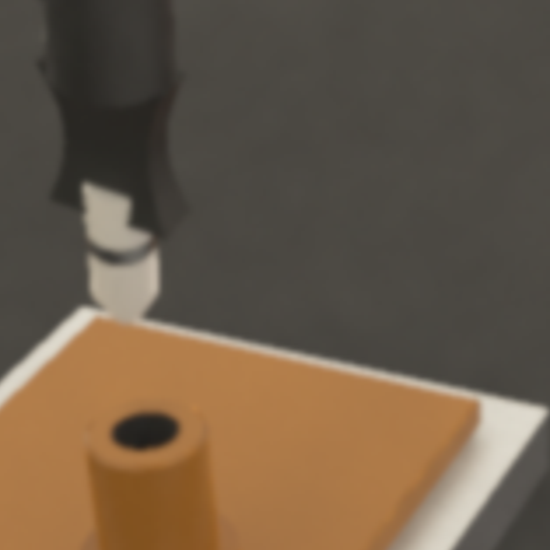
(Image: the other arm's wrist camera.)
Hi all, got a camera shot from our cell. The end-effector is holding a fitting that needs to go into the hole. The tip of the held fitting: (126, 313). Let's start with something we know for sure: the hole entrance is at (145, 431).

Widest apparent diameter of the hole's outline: 71 px
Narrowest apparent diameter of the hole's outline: 39 px
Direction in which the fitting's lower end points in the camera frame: [-0.06, 0.70, 0.71]
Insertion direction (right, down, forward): [0.02, 0.84, 0.54]
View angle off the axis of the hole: 56 degrees
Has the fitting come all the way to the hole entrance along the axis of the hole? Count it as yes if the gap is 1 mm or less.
No
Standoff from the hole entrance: 14 mm
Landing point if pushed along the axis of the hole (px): (142, 439)
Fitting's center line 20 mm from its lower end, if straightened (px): (102, 119)
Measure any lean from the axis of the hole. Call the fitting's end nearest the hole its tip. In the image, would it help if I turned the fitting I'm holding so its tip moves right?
Yes
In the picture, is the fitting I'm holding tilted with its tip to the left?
Yes
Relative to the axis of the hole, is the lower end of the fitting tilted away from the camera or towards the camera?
Away
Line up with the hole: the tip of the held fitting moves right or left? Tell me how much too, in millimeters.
0 mm
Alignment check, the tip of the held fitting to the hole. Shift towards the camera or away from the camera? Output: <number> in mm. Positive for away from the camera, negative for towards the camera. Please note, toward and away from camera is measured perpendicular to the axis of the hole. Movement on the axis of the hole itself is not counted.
+1
